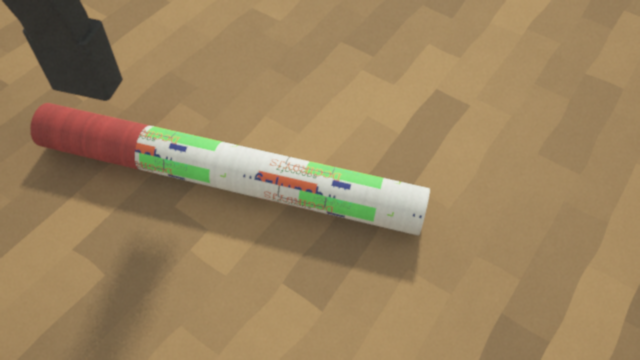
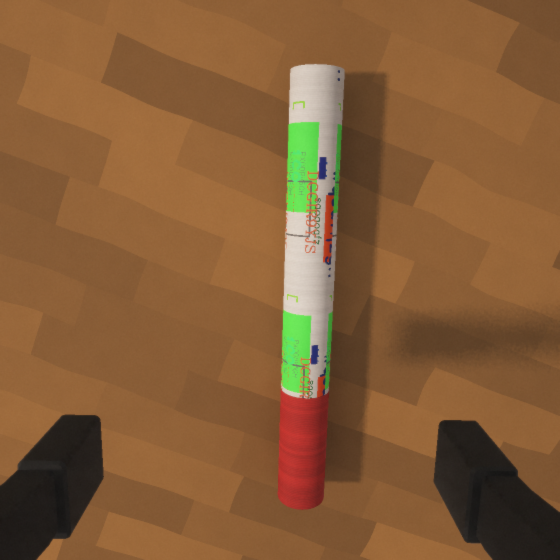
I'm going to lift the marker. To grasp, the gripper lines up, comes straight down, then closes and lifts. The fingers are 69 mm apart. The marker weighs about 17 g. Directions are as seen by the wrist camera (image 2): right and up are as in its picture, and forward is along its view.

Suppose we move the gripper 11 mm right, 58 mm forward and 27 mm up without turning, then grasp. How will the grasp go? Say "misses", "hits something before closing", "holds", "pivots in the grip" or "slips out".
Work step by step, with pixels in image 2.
Open fingertips: (200, 304) and (412, 307)
Their height above the table: 7 mm
Way in: clear.
The fingers overlap it by 9 mm from their tips.
Width at the pads: 15 mm
Once gripped, the pads press on it head-on.
Weight: about 17 g
Center of mass: (308, 302), 1 mm horizontally from the middle of where it's gripped
The pads can hold that.
Answer: holds
